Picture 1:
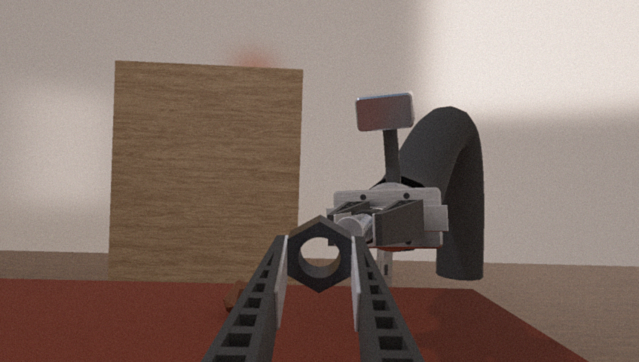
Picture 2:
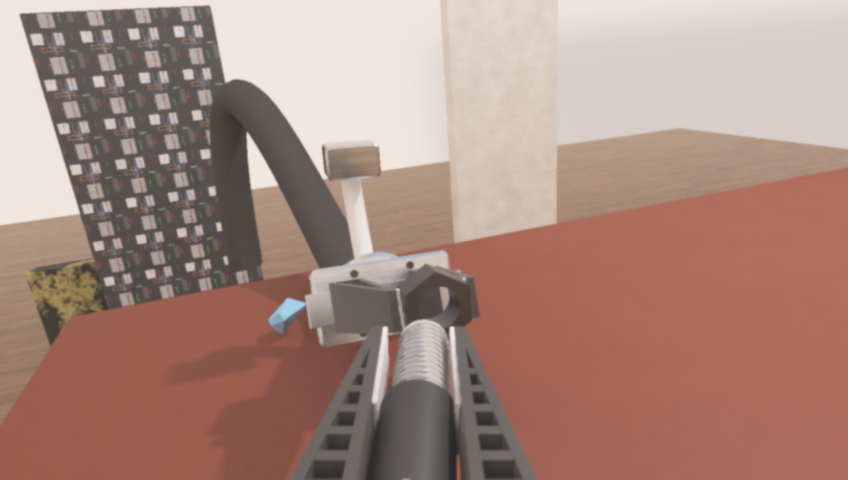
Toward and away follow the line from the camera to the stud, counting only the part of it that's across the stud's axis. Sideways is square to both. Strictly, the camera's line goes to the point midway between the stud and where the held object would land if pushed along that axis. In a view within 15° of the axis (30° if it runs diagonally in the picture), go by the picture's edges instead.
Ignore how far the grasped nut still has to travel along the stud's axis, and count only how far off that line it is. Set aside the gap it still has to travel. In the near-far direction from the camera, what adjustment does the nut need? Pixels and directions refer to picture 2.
Move it nearer the camera.

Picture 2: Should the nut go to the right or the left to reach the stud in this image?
The left

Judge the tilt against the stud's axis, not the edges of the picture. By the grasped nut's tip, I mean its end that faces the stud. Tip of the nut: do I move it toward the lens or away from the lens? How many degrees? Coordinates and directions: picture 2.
Away from the lens, 11.4°

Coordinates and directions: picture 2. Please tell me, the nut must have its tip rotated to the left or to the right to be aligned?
To the left.

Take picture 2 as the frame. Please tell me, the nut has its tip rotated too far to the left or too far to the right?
Too far to the right.
